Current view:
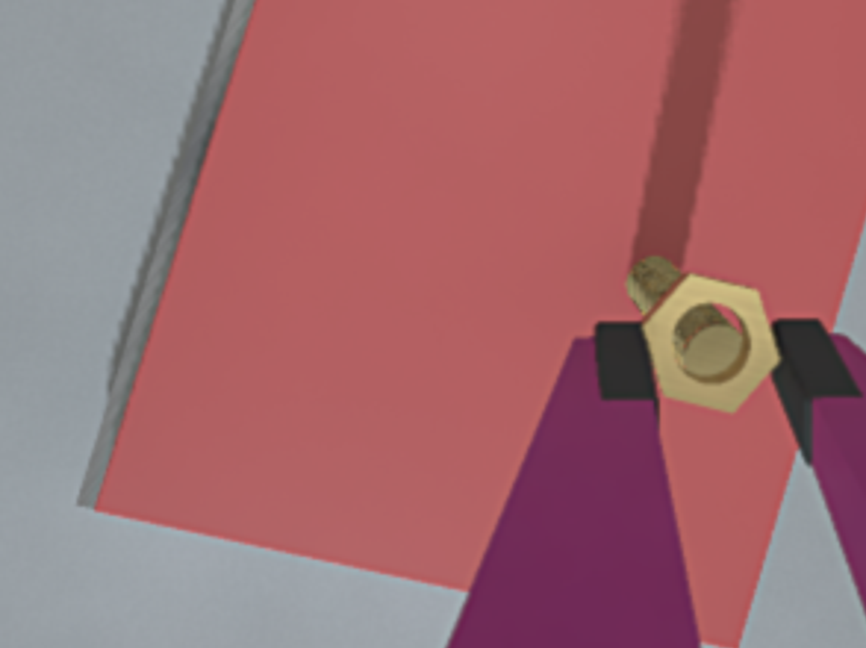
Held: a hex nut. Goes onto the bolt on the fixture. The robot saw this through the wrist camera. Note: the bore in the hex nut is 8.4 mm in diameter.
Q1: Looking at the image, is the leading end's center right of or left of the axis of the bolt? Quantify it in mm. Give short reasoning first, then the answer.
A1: Leading end at (704, 336), bolt at (716, 357)
Gap along the axis ≈ 3.6 mm
Pushed straight on, it lands at (695, 326)
Its miss has a component of 20.5 px left
Scale that way ≈ 8.38 px/mm
Offset = 20.5 / 8.38 = 2.4 mm
Answer: 2.4 mm left
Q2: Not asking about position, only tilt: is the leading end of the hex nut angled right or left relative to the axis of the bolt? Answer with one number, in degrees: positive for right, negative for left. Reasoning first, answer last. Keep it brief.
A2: Leading end at (704, 336)
10 mm back along its center line: (714, 346)
If it were straight, that would be at (731, 367)
The difference has a component of 15.6 px left
At about 9.32 px/mm, that's 15.6 / 9.32 = 1.7 mm
Its tail end leans asin(1.7 / 10) = 10° that way, so its leading end points right
Answer: 10
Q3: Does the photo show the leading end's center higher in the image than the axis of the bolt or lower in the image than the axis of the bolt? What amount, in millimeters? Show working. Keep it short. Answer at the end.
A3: Leading end at (704, 336), bolt at (716, 357)
Gap along the axis ≈ 3.6 mm
Pushed straight on, it lands at (695, 326)
Its miss has a component of 32.2 px up in the image
Scale that way ≈ 8.6 px/mm
Offset = 32.2 / 8.6 = 3.7 mm
Answer: 3.7 mm higher
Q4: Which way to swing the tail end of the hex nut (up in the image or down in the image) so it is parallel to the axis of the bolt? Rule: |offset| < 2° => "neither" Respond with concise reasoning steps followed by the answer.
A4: Leading end at (704, 336)
10 mm back along its center line: (714, 346)
If it were straight, that would be at (731, 367)
The difference has a component of 20.4 px up in the image
At about 9.59 px/mm, that's 20.4 / 9.59 = 2.1 mm
Its tail end leans asin(2.1 / 10) = 12° that way, so its leading end points down in the image
Answer: down
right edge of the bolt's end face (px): (747, 355)
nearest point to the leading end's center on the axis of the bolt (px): (725, 368)
